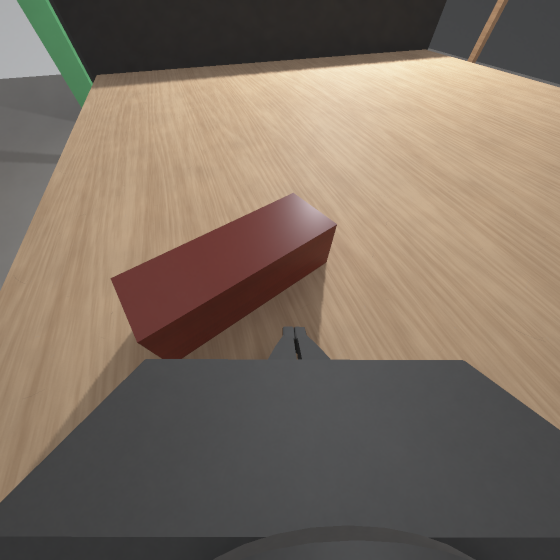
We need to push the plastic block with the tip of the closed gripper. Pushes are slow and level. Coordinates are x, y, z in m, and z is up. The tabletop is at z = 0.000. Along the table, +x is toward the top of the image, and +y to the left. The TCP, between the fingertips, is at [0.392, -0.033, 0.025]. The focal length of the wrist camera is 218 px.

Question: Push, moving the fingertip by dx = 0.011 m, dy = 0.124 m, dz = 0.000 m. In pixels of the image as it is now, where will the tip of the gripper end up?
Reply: [118, 318]

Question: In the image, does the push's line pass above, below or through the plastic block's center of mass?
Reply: Below it

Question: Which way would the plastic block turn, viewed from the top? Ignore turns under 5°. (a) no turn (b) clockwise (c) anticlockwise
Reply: b

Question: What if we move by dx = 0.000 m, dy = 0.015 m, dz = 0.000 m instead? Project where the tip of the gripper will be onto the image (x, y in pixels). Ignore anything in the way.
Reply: [271, 333]
